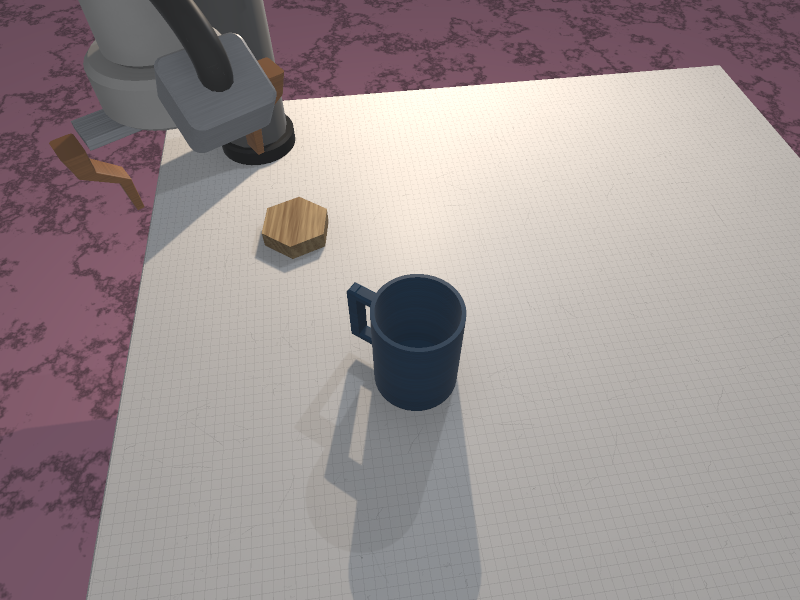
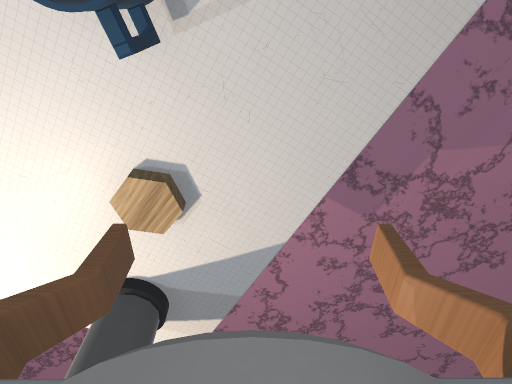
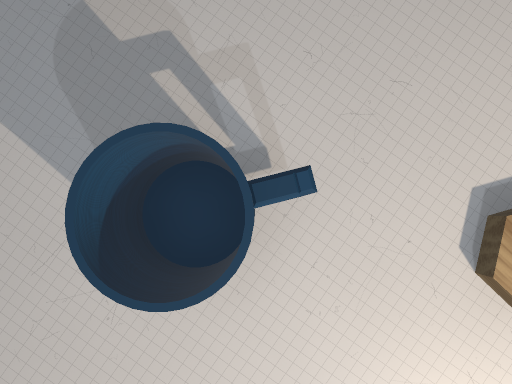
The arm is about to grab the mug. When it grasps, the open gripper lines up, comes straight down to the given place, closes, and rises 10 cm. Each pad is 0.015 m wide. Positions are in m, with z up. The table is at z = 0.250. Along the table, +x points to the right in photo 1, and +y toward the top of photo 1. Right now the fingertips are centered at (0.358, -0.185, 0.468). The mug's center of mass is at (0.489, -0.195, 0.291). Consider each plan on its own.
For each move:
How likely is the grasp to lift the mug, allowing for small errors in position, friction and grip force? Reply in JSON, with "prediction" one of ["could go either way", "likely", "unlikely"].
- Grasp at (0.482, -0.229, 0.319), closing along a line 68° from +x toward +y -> {"prediction": "likely"}
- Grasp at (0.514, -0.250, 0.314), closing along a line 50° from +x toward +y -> {"prediction": "unlikely"}
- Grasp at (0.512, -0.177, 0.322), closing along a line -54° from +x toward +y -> {"prediction": "unlikely"}
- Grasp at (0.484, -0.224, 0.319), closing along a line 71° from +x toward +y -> {"prediction": "likely"}
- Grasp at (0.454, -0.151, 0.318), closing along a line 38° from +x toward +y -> {"prediction": "likely"}
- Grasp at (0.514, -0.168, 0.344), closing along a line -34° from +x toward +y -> {"prediction": "unlikely"}
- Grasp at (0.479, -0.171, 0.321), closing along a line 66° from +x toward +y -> {"prediction": "unlikely"}
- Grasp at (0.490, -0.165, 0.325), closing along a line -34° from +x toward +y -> {"prediction": "unlikely"}
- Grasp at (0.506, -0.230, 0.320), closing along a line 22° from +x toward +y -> {"prediction": "unlikely"}
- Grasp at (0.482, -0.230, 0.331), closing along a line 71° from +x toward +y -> {"prediction": "likely"}
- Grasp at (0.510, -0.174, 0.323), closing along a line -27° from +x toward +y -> {"prediction": "unlikely"}
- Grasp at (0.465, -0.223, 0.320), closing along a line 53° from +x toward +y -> {"prediction": "likely"}
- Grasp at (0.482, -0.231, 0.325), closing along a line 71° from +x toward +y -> {"prediction": "likely"}
